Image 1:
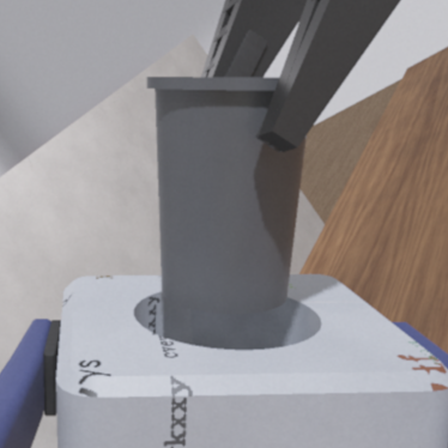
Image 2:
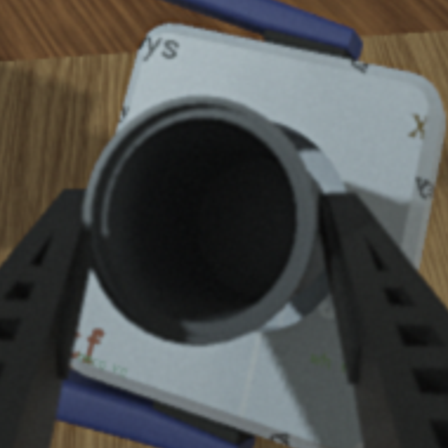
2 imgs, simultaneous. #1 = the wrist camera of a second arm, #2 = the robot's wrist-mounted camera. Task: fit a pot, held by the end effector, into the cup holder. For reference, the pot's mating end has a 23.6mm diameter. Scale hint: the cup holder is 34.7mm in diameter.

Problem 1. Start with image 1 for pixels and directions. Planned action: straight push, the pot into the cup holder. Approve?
Yes. It's lined up and straight, so push it straight in.
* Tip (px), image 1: (223, 292)
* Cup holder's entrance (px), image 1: (225, 313)
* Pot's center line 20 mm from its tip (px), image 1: (227, 189)
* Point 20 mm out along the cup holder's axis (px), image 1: (230, 209)
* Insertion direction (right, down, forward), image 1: [-0.01, 0.98, 0.21]
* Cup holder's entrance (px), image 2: (248, 222)
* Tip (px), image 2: (262, 226)
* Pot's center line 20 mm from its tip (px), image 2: (233, 222)
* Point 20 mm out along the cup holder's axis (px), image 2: (219, 216)
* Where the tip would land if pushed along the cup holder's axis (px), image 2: (266, 227)
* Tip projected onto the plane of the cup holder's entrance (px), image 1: (222, 308)
